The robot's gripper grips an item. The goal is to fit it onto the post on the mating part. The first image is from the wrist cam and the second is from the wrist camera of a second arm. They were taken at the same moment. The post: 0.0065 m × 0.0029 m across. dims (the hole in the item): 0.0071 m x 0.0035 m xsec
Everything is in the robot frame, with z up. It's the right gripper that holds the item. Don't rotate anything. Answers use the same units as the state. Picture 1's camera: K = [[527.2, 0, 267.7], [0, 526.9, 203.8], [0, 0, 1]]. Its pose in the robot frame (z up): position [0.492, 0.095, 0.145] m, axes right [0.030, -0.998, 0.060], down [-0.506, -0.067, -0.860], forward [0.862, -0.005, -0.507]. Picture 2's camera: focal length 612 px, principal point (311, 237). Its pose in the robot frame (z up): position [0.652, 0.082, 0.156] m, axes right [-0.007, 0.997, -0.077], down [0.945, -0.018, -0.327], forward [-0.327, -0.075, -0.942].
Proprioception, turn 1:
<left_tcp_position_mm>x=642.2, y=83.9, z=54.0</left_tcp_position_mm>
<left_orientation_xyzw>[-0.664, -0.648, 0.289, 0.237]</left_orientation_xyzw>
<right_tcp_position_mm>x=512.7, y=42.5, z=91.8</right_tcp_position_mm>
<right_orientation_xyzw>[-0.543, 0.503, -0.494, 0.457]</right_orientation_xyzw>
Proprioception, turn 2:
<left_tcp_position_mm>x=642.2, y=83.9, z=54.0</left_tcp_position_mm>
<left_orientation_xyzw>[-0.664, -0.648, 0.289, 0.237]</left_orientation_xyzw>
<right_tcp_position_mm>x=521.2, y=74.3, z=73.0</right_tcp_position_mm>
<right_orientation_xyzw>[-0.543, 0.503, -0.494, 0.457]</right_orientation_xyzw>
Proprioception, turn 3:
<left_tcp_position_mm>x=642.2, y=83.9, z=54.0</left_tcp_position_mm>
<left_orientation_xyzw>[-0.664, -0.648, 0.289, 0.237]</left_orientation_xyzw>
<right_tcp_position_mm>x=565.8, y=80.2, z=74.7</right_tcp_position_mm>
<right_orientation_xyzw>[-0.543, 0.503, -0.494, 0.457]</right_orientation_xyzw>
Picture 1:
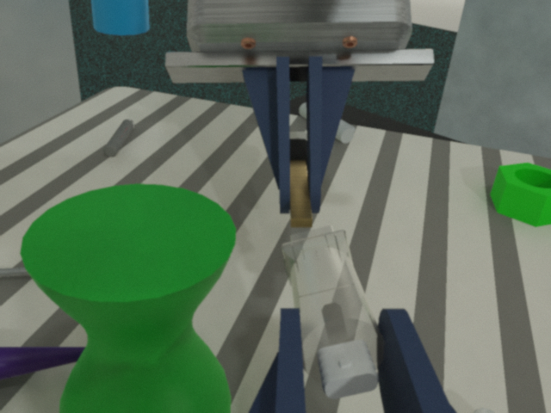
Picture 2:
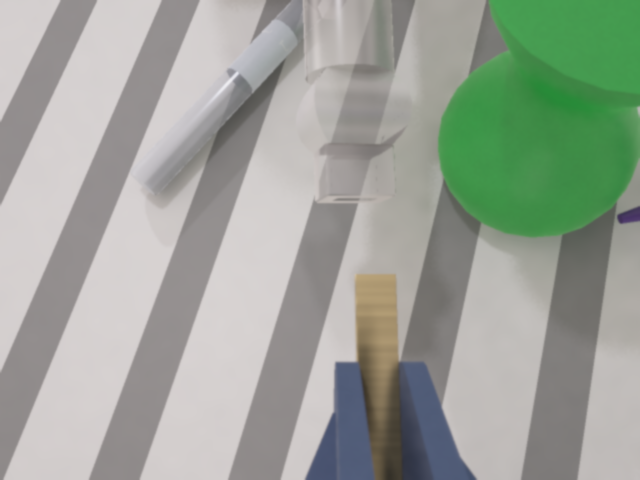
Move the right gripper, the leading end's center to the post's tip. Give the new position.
x=578.5, y=83.2, z=72.9
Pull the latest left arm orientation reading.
[-0.664, -0.648, 0.289, 0.237]
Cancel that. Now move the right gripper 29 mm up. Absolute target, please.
x=565.8, y=80.2, z=103.7
